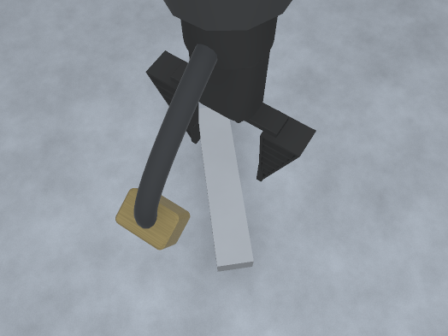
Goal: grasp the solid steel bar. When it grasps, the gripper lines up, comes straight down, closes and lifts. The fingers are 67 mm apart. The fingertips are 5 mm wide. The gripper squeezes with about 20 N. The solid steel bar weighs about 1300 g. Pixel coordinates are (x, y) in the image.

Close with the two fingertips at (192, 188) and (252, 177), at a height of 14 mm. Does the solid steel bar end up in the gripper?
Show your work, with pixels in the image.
Way in: clear.
The fingers overlap it by 10 mm from their tips.
Width at the pads: 36 mm
Once gripped, the pads press on it head-on.
Weight: about 1300 g
Center of mass: (222, 183), 1 mm horizontally from the middle of where it's gripped
The pads can hold that.
Answer: Yes
